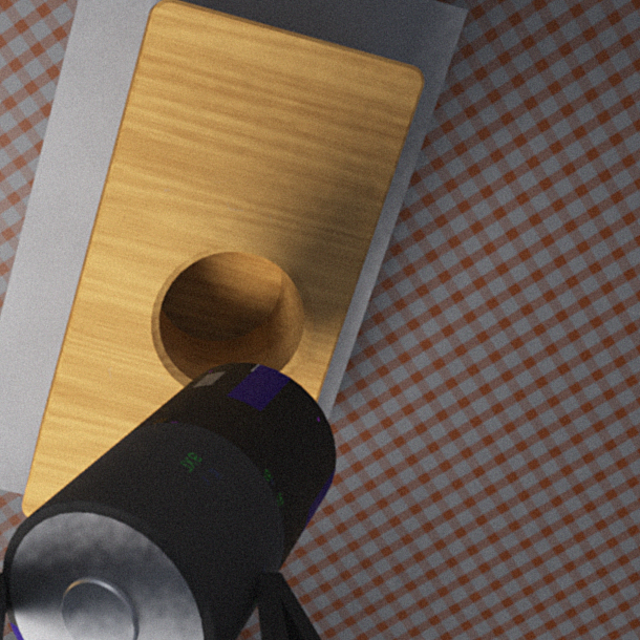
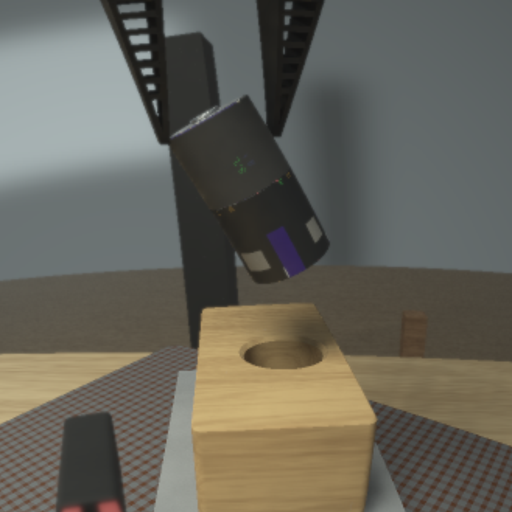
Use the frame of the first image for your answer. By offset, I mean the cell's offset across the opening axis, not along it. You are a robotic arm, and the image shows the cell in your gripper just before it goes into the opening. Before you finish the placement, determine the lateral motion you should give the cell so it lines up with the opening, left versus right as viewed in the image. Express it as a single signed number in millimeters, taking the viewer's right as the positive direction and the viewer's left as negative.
+3.3 mm
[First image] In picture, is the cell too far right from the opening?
No
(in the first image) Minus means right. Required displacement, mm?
-3.3 mm
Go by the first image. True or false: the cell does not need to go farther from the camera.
True
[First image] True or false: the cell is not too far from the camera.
False
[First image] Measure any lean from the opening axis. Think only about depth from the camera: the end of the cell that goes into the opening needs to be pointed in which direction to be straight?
Toward the camera
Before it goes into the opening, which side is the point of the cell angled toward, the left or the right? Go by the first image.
It's angled toward the right.
